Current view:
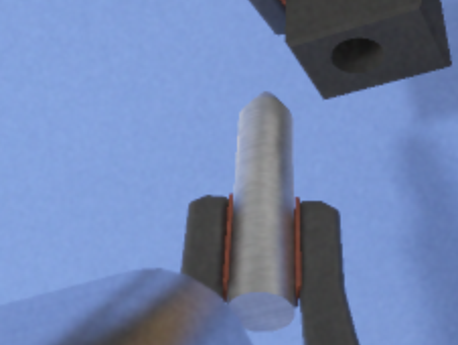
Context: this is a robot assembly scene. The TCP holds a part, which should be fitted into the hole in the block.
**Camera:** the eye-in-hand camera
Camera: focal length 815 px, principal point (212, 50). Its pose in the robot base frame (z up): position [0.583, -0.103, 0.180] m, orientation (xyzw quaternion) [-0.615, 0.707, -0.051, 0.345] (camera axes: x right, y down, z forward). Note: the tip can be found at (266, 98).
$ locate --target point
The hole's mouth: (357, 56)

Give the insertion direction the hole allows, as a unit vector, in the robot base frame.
[0.99, 0.00, -0.17]

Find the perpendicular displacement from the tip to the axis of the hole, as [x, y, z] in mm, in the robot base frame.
[-0.5, -19.4, -2.7]

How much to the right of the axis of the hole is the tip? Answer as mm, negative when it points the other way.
-19

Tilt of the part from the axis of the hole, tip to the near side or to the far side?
far side

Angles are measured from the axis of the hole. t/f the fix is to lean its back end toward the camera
false

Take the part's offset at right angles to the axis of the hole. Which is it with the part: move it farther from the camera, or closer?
Move it closer to the camera, 4 mm.

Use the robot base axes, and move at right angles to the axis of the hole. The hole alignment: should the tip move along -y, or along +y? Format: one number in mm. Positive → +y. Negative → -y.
-19
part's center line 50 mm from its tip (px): (260, 303)
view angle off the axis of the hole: 48°
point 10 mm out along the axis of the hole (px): (360, 93)
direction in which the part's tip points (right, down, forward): [0.07, -0.62, 0.78]
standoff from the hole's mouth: 8 mm
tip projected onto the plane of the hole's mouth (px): (267, 69)
